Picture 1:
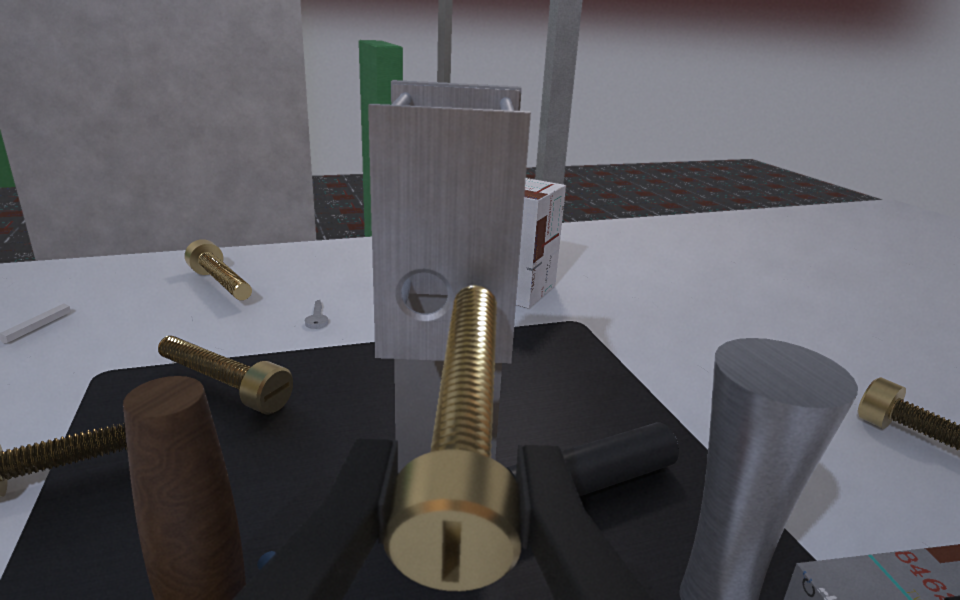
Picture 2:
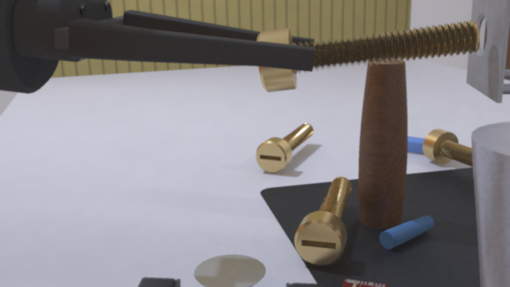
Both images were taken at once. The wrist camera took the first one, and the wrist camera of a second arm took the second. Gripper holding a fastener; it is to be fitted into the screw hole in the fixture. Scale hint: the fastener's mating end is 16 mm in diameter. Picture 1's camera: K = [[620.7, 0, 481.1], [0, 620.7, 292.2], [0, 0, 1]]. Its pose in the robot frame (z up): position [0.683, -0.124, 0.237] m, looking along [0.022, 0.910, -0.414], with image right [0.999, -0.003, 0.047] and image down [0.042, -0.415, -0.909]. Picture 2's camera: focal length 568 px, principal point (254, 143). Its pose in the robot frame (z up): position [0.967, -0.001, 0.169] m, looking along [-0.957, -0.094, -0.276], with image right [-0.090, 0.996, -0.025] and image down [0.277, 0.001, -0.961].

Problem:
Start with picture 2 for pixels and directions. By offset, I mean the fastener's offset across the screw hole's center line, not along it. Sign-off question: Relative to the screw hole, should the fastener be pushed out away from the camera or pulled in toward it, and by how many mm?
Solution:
Out away from the camera, 19.0 mm

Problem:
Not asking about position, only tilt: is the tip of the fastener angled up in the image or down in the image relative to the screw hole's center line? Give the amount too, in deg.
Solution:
up, 6°

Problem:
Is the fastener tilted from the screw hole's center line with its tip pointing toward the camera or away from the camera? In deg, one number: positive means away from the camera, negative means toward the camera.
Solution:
-3

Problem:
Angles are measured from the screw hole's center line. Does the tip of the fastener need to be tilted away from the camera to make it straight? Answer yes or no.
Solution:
yes
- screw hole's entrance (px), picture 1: (424, 295)
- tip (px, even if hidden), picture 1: (475, 303)
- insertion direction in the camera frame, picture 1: [0.00, -0.41, 0.91]
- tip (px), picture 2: (476, 36)
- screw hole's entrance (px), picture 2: (480, 34)
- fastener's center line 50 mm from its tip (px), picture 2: (369, 49)
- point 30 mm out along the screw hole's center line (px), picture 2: (419, 35)
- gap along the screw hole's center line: 7.5 mm
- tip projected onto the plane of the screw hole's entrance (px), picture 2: (492, 36)
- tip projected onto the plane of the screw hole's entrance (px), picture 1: (475, 294)

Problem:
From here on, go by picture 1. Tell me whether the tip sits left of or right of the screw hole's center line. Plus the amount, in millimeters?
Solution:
right, 18.9 mm

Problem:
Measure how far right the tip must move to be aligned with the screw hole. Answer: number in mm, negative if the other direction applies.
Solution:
-18.9

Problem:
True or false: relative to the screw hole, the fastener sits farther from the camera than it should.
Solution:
False

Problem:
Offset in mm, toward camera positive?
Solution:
2.5 mm
